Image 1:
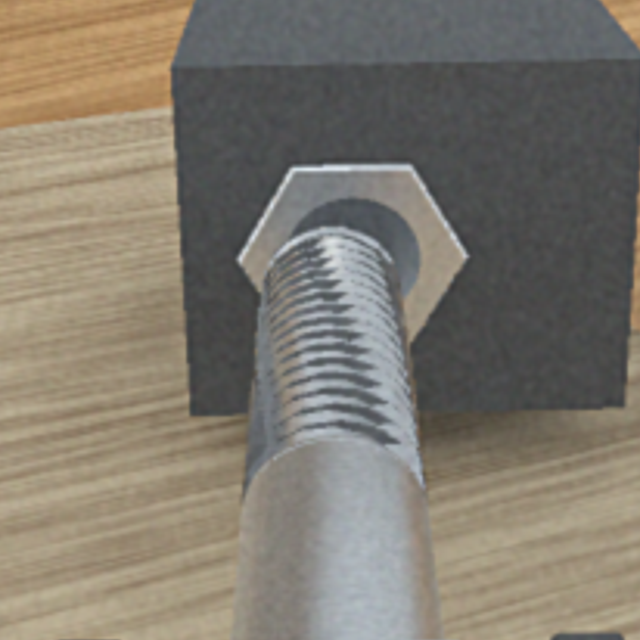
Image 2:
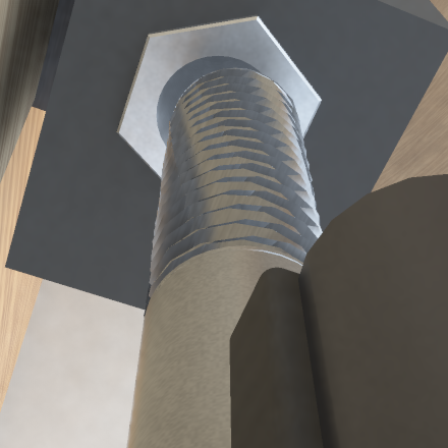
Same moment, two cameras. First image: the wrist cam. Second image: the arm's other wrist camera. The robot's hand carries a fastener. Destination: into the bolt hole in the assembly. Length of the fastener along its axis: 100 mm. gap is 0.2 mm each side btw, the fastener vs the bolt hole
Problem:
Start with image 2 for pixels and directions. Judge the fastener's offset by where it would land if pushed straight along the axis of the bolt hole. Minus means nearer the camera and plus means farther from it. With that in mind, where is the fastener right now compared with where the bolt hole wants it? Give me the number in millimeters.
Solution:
-3 mm
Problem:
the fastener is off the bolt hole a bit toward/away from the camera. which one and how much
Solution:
toward, 3 mm
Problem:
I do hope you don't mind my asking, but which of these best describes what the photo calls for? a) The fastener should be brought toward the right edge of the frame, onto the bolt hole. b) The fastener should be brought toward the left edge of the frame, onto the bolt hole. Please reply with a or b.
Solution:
b
